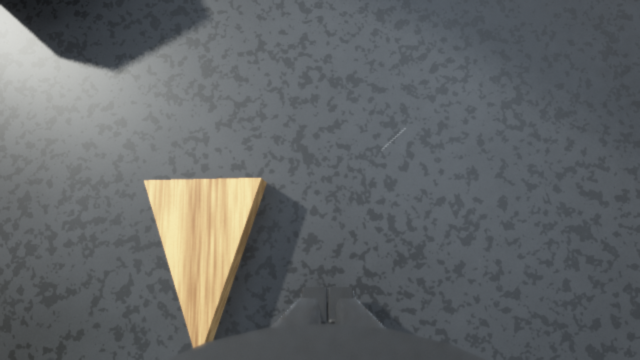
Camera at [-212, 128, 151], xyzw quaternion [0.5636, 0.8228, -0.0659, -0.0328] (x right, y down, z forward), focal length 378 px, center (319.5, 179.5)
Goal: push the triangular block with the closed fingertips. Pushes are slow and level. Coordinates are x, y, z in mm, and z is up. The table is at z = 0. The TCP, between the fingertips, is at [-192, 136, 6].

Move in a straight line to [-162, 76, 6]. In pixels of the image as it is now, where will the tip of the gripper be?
[148, 313]

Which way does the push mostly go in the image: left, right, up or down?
left

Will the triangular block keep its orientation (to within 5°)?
No
